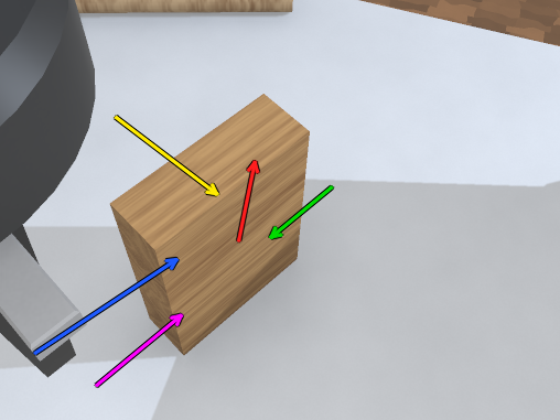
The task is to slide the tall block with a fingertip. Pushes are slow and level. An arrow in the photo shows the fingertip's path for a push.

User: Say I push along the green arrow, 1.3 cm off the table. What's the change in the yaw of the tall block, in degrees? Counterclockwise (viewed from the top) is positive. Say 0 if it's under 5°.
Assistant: 0
